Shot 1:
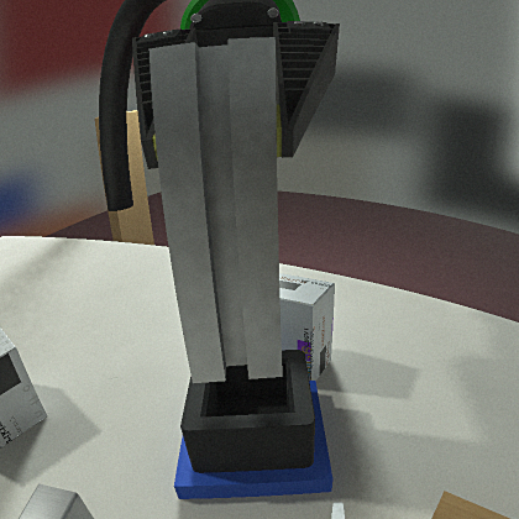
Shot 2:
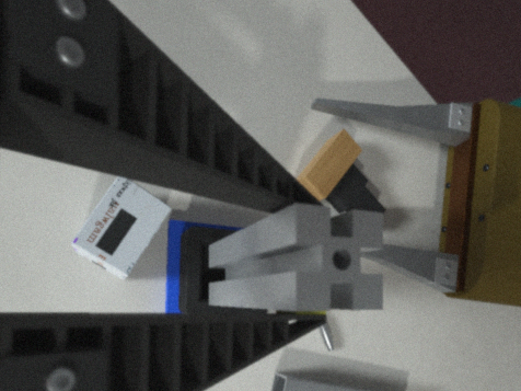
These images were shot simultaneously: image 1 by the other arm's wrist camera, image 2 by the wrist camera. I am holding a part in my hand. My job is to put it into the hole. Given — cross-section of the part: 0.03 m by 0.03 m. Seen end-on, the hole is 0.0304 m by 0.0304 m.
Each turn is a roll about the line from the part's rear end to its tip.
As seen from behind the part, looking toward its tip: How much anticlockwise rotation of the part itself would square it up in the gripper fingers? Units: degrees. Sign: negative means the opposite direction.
-2
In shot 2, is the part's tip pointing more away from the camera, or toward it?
Away
